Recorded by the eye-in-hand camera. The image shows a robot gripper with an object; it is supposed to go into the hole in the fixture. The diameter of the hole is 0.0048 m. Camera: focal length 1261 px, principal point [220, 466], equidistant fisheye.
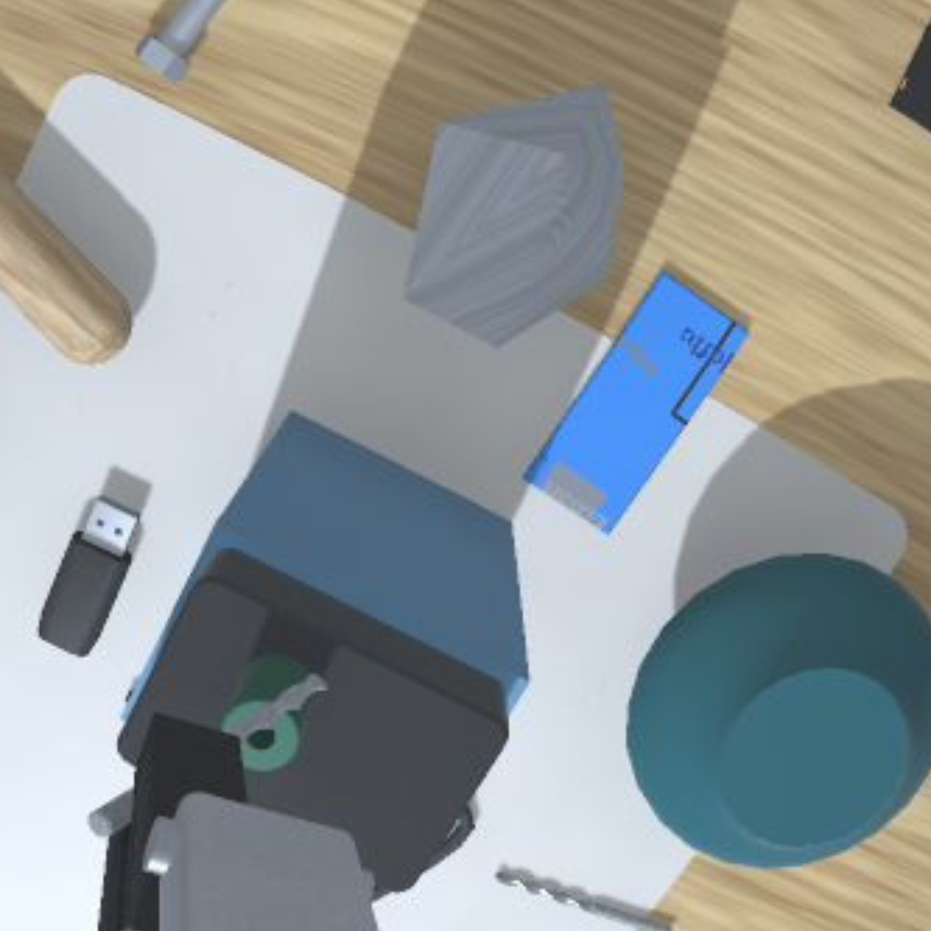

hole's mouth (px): [260, 736]
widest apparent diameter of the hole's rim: 31 px
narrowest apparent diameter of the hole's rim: 27 px

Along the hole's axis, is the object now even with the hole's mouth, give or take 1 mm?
yes
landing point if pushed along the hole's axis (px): [319, 680]

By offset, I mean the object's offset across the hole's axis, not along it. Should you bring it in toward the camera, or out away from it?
Out away from it

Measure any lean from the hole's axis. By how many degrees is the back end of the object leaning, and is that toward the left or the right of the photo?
20°, toward the left.

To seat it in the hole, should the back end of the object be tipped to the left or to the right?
right
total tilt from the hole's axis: 20 degrees
